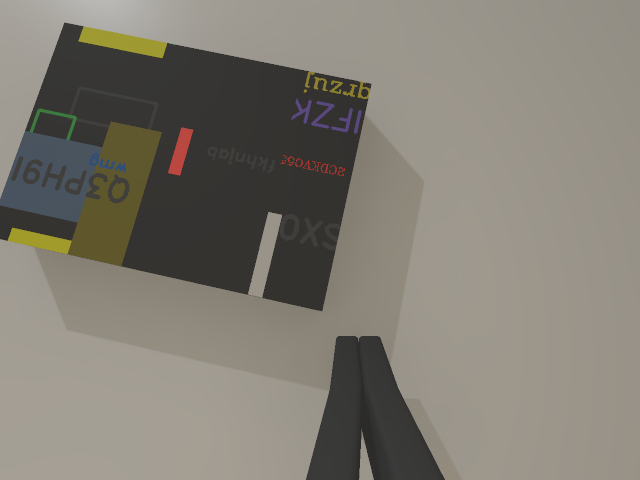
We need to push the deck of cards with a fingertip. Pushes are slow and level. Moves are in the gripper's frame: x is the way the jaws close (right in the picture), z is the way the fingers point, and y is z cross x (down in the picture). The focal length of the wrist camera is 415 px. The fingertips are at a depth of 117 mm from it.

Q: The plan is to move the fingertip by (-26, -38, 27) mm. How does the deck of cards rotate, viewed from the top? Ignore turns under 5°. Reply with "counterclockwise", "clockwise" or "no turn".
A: counterclockwise
